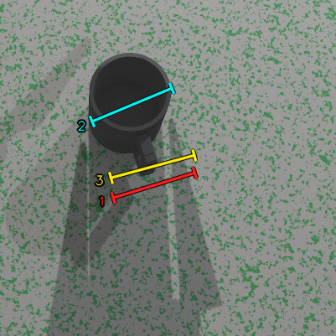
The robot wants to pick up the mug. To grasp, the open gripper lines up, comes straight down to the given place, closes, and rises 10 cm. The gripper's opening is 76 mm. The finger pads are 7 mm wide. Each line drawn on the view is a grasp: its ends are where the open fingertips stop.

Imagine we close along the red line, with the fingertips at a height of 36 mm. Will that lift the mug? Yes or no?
No
